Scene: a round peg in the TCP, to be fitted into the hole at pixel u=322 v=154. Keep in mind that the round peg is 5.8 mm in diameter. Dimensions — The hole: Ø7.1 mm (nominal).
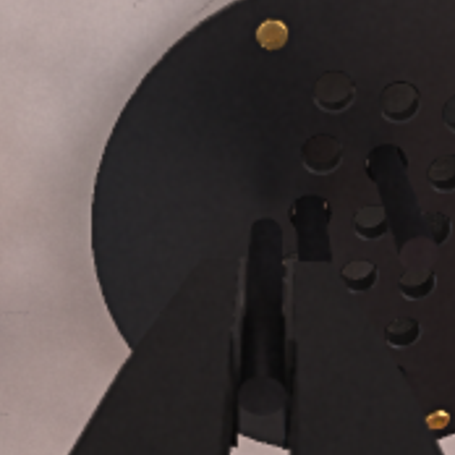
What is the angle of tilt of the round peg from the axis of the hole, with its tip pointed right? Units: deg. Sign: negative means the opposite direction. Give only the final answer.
0
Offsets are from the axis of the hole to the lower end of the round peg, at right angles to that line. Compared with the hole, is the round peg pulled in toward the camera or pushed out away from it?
Pushed out
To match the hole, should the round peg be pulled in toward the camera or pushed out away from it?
Pulled in
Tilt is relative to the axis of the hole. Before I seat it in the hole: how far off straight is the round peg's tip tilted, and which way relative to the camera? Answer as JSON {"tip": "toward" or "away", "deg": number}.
{"tip": "away", "deg": 4}
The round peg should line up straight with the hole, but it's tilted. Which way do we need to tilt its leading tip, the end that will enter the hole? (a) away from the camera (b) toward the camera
b
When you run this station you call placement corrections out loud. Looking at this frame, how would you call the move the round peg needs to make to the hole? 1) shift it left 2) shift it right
2
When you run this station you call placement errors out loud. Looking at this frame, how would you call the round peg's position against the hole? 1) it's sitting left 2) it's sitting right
1
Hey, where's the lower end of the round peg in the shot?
[266, 232]
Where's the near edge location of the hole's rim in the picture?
[321, 136]
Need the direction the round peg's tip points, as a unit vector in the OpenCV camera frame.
[0.02, -0.31, 0.95]
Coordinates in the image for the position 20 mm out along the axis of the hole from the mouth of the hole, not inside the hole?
[329, 200]
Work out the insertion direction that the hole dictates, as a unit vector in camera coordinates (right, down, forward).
[0.02, -0.38, 0.93]
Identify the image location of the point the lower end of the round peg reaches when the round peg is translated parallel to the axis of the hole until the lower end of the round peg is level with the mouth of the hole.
[266, 213]
